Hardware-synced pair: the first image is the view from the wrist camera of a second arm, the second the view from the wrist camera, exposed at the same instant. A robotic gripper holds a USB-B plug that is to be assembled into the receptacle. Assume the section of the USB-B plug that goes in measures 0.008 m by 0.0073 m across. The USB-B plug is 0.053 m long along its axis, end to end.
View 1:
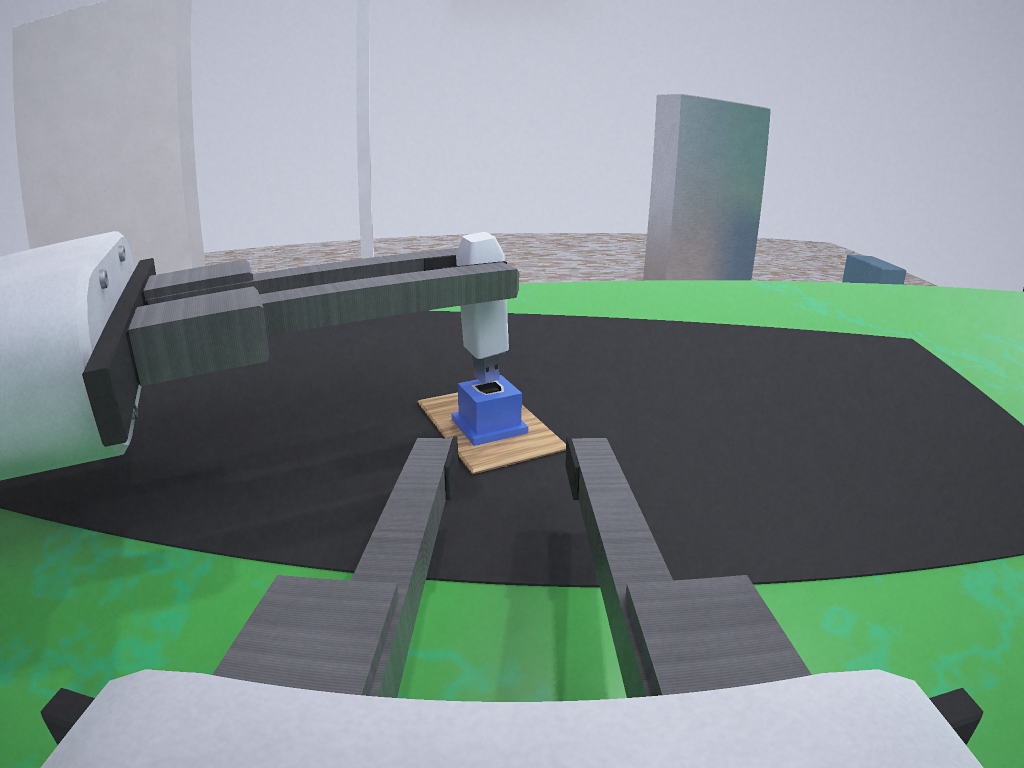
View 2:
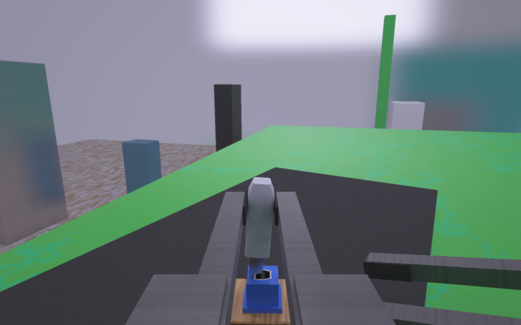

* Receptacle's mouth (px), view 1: [489, 388]
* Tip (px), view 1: [488, 377]
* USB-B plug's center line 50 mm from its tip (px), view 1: [479, 245]
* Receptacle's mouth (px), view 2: [262, 274]
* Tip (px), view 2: [255, 269]
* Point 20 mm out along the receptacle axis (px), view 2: [262, 241]
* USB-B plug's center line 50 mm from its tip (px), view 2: [261, 186]
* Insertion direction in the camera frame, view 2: [0.00, 0.97, 0.23]
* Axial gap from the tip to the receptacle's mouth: 2.3 mm
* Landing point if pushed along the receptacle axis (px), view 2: [255, 273]
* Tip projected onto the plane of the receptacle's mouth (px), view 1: [488, 383]
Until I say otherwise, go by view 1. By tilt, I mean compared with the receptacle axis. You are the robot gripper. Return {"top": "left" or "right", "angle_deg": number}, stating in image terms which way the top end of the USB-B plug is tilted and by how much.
{"top": "left", "angle_deg": 4}
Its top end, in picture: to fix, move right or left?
right
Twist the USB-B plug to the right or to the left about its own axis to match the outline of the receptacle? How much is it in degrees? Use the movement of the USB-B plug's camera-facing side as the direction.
Left, 1°
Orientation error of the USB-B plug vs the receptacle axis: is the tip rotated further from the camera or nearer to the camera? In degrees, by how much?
Further, 6°
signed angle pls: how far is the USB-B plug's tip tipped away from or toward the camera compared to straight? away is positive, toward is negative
+6°
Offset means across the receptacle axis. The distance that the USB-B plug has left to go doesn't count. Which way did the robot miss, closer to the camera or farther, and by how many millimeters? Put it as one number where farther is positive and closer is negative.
+4.0 mm
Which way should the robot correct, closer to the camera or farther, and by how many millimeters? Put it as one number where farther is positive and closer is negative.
-4.0 mm
